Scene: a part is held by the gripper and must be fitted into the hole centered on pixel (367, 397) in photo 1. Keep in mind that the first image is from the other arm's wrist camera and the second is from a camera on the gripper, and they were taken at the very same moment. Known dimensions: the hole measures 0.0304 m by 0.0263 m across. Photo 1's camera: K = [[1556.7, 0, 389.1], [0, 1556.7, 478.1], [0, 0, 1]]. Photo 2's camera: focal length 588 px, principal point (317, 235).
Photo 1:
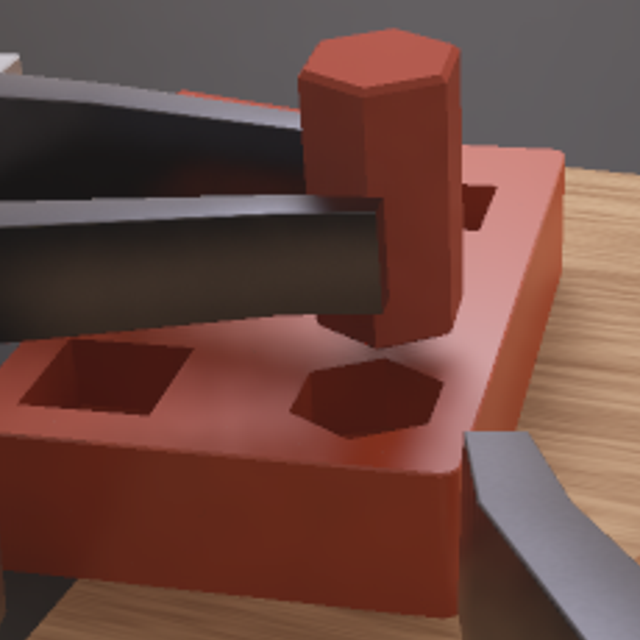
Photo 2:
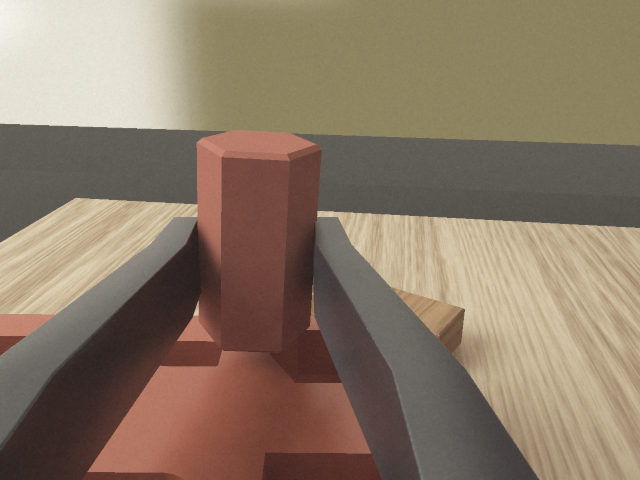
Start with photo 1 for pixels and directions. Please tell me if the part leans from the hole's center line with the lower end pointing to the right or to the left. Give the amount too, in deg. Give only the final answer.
0°
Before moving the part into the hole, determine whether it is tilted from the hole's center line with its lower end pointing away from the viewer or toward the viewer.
away
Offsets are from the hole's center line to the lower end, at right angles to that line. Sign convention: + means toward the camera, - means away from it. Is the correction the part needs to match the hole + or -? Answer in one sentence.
The correction is +.
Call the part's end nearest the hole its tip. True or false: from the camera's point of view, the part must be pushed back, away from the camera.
False
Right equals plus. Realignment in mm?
-5.2 mm
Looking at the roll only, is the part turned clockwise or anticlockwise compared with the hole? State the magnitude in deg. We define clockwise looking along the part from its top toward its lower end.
2° anticlockwise
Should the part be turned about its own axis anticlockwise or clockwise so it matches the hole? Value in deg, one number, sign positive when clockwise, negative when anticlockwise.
2
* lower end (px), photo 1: (391, 313)
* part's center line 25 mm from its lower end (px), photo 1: (386, 195)
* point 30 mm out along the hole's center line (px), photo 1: (360, 249)
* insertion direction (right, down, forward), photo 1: [0.04, 0.83, 0.55]
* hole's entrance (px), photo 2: (324, 354)
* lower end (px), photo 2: (254, 328)
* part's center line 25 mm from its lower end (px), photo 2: (256, 242)
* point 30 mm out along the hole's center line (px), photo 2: (326, 254)
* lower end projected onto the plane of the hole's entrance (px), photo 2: (255, 352)
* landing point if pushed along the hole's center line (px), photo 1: (392, 348)
